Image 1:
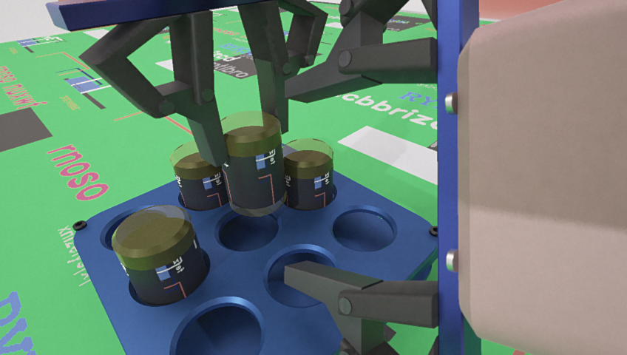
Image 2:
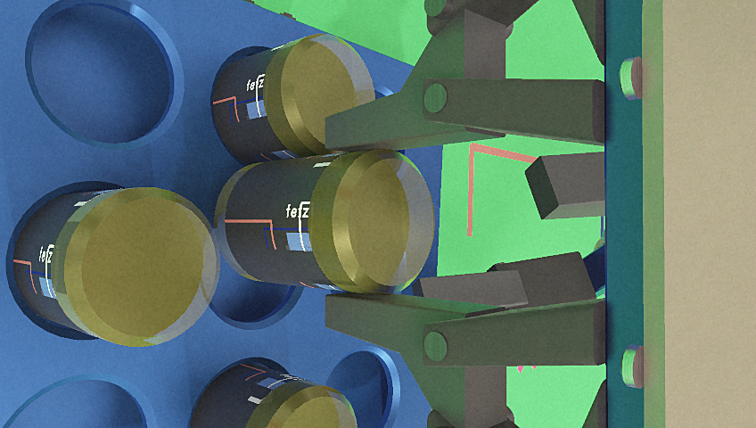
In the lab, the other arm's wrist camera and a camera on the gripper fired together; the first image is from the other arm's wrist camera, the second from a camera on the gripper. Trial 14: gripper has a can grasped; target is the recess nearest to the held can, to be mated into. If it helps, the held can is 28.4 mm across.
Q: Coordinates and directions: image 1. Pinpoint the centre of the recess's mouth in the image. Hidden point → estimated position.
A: (248, 226)

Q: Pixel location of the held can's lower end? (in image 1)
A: (258, 200)

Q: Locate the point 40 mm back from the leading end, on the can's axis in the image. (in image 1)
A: (248, 129)

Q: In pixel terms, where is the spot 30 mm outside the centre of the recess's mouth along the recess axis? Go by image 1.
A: (239, 176)

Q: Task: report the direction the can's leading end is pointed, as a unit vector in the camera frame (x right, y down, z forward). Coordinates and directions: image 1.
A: [0.01, 0.81, 0.58]

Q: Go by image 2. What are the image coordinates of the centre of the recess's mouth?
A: (257, 264)

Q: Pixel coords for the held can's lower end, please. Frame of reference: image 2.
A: (262, 221)

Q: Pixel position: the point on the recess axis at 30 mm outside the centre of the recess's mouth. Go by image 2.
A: (335, 271)

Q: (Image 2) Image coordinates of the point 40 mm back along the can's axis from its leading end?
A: (381, 221)

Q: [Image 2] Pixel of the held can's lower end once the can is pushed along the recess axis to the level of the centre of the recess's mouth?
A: (244, 221)

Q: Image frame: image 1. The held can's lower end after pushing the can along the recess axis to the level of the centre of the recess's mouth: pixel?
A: (260, 211)

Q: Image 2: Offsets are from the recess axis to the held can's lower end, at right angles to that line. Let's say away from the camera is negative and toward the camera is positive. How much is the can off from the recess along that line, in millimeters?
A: +5 mm

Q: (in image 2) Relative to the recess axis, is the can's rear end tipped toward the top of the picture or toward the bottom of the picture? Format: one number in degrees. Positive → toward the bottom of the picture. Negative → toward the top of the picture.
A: 0.0

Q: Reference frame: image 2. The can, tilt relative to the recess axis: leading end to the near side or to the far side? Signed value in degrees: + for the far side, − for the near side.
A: -0.9

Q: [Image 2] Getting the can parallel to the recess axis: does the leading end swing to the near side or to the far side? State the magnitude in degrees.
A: far side, 0.9°

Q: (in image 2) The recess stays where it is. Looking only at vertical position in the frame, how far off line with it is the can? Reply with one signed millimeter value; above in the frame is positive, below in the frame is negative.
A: +11 mm

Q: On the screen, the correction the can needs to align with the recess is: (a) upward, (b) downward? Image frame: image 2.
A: (b) downward

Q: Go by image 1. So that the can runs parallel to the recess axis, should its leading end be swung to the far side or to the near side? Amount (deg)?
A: near side, 0.8°
